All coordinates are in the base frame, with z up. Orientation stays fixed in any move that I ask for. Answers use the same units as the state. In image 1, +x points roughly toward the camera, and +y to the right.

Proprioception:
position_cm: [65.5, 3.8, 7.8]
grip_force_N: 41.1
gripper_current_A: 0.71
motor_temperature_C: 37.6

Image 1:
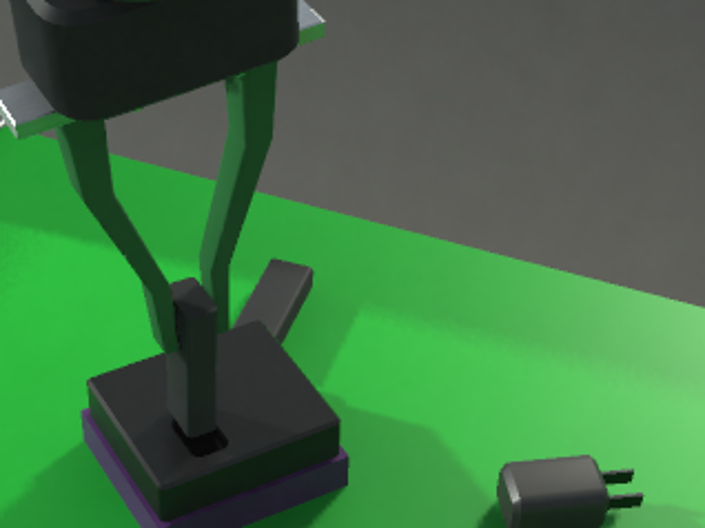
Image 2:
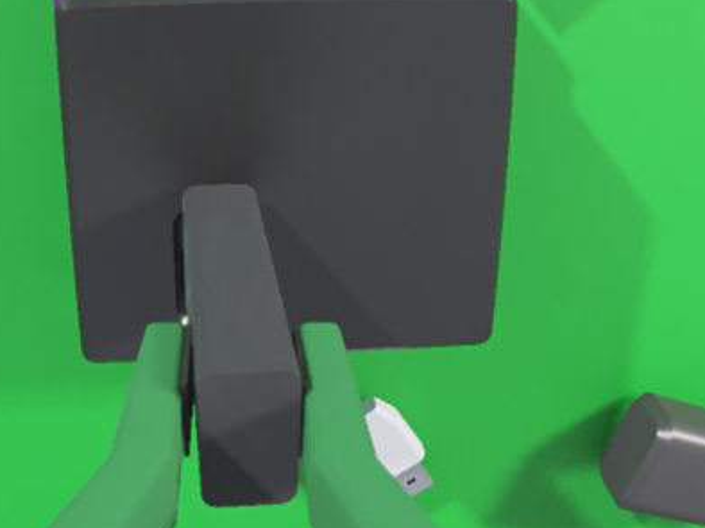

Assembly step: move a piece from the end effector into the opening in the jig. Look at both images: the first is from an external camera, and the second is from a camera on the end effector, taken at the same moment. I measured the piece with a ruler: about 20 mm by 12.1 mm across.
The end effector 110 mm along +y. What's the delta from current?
[0.0, 11.0, 0.0]
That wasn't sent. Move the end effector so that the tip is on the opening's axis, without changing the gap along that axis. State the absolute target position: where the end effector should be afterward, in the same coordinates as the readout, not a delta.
[66.1, 4.1, 7.8]
